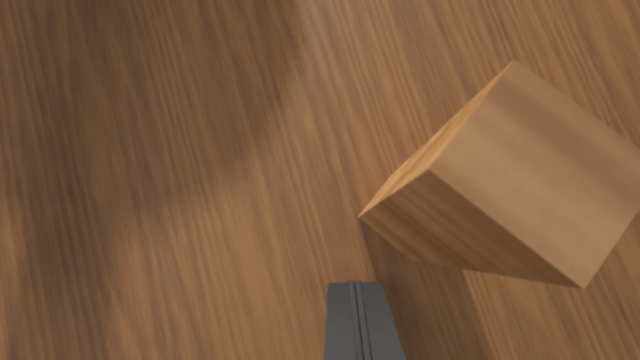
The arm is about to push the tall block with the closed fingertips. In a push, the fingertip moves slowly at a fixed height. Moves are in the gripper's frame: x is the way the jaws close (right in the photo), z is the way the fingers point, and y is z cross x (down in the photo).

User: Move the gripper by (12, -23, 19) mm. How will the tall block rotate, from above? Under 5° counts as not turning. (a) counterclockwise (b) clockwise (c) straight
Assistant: b
